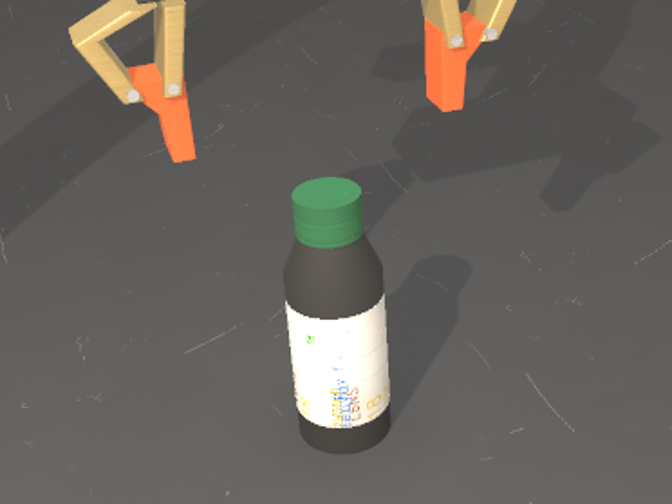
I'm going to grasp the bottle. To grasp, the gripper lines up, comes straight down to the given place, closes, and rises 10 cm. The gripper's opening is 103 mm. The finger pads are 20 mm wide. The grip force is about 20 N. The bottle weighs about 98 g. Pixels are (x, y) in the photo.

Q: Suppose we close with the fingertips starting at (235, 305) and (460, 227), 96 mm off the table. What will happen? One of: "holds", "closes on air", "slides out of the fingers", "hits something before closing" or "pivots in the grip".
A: slides out of the fingers
